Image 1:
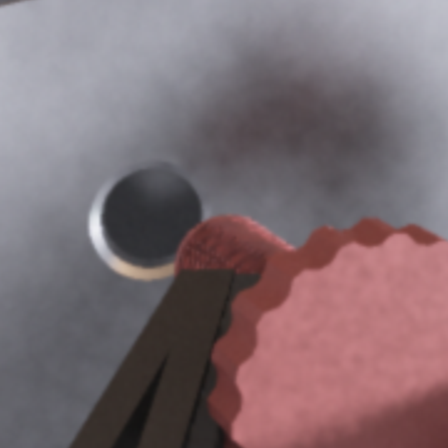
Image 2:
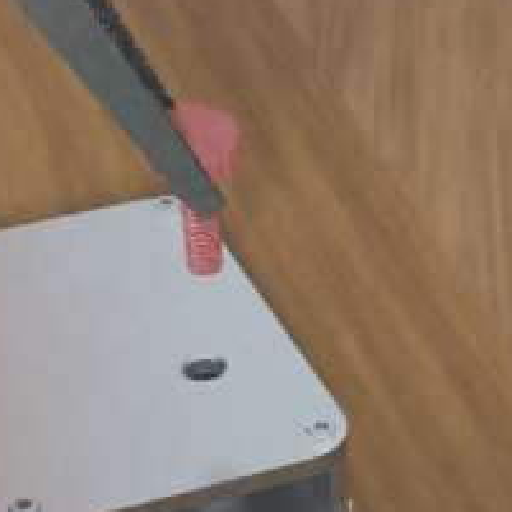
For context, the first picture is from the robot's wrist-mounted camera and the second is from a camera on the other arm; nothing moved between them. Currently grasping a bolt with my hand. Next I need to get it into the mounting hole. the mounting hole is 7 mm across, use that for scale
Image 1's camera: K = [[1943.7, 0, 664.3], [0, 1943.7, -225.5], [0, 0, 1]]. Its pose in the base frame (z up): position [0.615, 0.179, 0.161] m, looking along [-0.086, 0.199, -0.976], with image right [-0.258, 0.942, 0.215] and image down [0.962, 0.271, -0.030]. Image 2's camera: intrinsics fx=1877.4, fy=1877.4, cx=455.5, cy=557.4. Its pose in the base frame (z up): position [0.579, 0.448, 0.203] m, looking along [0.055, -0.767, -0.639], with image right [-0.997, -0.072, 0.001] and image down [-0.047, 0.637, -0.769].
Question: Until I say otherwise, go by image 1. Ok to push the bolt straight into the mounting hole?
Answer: Not yet. Tilt the bolt's back end 16° left, pivoting on its tip. Move the bolt 5.0 mm left and 1.8 mm down in the image. Then slide it straight in.
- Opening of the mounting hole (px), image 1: (151, 220)
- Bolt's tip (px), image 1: (222, 263)
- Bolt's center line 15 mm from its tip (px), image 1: (301, 325)
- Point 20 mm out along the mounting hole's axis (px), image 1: (136, 285)
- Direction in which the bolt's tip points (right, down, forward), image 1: [-0.47, 0.01, 0.88]
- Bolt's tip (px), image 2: (205, 264)
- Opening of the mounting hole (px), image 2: (203, 367)
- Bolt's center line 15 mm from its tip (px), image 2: (198, 197)
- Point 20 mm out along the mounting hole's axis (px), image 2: (193, 267)
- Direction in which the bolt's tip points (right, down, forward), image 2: [-0.04, 0.57, 0.82]
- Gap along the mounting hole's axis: 23.3 mm
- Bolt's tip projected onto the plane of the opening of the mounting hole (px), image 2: (216, 382)
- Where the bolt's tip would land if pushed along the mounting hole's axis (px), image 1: (225, 191)
